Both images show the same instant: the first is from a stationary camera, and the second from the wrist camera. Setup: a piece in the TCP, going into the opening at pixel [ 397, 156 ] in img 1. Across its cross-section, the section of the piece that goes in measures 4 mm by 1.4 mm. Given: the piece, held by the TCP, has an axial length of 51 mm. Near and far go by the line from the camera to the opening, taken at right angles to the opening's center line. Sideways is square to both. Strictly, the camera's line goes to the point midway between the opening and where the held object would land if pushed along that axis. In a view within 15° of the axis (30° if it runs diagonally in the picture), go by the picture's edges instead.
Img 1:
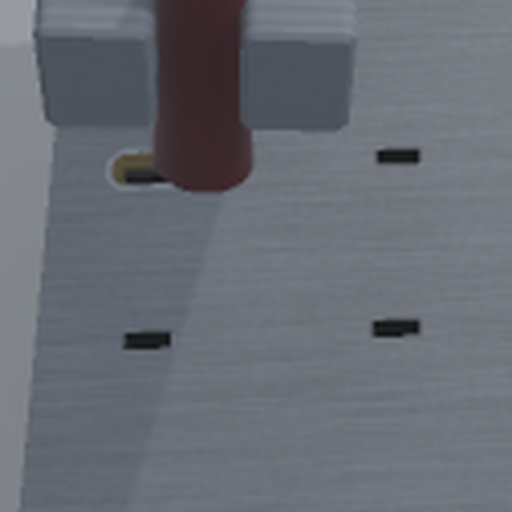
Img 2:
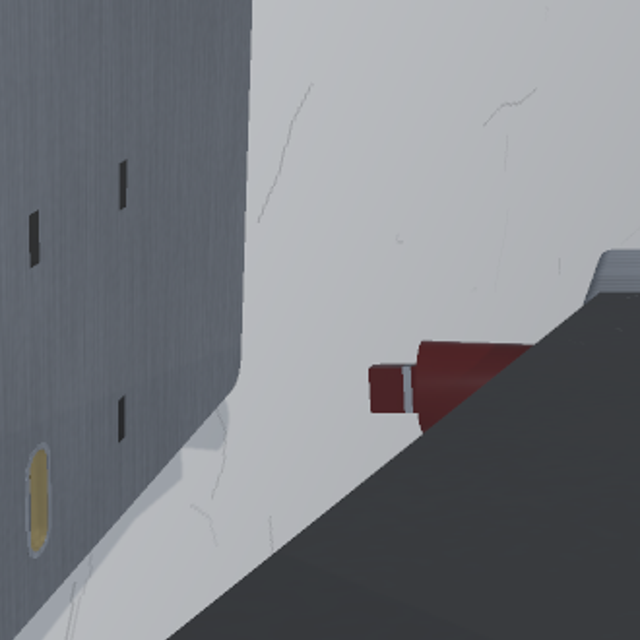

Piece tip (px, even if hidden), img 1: x=203, y=178
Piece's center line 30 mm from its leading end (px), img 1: x=202, y=16
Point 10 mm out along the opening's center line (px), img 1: x=387, y=112
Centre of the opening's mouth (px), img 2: x=34, y=239
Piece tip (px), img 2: x=371, y=388
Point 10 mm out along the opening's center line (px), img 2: x=168, y=257
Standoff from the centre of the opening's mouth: 0.0233 m
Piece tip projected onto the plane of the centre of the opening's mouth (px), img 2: x=97, y=353
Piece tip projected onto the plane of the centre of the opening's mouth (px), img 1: x=244, y=279
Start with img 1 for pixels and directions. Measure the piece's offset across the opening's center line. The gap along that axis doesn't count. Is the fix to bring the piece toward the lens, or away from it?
Away from the lens, 6.4 mm.
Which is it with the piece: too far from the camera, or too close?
Too close to the camera, 6.4 mm.
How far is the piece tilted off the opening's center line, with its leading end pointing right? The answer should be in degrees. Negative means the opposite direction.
-8
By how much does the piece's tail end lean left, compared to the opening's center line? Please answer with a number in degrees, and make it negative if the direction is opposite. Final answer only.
-8
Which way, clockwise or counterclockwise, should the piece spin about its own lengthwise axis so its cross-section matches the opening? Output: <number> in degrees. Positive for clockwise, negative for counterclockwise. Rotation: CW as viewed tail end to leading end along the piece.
-9
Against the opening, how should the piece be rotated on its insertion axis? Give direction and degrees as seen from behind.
Anticlockwise 9°
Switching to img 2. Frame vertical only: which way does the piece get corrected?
Toward the top
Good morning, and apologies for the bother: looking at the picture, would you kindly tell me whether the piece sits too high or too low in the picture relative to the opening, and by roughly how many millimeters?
Too low, by 8.4 mm
